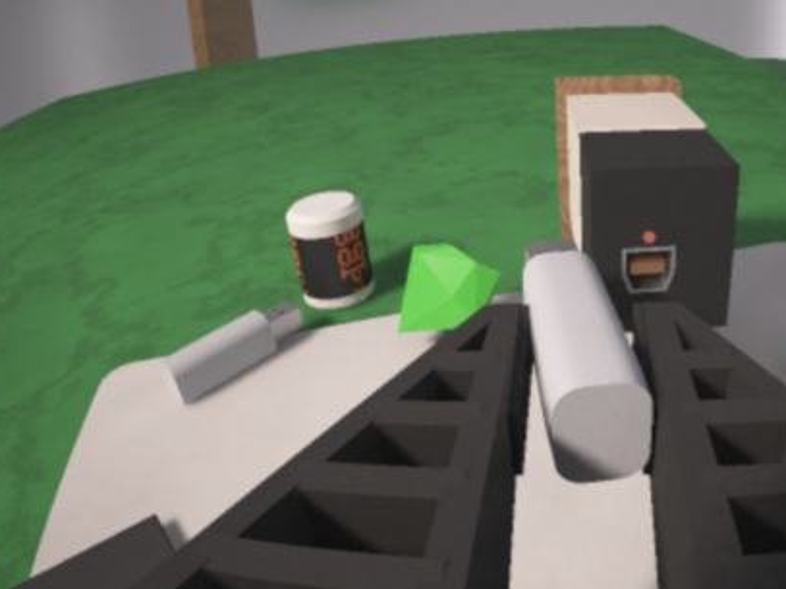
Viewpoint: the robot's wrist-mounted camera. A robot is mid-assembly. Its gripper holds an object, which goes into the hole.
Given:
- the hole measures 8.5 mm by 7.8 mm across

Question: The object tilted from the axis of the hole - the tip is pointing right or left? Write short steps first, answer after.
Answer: Tip at (550, 261)
30 mm back along its center line: (577, 353)
If it were straight, that would be at (559, 366)
The difference has a component of 21.5 px right
At about 7.99 px/mm, that's 21.5 / 7.99 = 2.7 mm
Its tail end leans asin(2.7 / 30) = 5° that way, so its tip points left
Final answer: Left
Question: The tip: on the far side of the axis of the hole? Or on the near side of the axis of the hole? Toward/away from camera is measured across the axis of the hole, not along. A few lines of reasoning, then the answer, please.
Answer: Tip at (550, 261), hole at (648, 270)
Gap along the axis ≈ 9.2 mm
Pushed straight in, it lands at (548, 238)
Its miss has a component of 54.2 px to the near side
Scale that way ≈ 4.95 px/mm
Offset = 54.2 / 4.95 = 10.9 mm
Final answer: Near side
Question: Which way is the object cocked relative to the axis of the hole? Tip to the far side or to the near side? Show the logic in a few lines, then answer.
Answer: Tip at (550, 261)
30 mm back along its center line: (577, 353)
If it were straight, that would be at (559, 366)
The difference has a component of 8.0 px to the near side
At about 6.58 px/mm, that's 8.0 / 6.58 = 1.2 mm
Its tail end leans asin(1.2 / 30) = 2° that way, so its tip points to the far side
Final answer: Far side
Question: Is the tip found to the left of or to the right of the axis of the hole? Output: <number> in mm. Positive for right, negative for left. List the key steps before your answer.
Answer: Tip at (550, 261), hole at (648, 270)
Gap along the axis ≈ 9.2 mm
Pushed straight in, it lands at (548, 238)
Its miss has a component of 90.0 px left
Scale that way ≈ 5.53 px/mm
Offset = 90.0 / 5.53 = 16.3 mm
Final answer: -16.3
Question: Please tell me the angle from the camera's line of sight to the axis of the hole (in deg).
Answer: 29°
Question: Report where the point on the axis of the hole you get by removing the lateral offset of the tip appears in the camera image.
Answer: (657, 294)
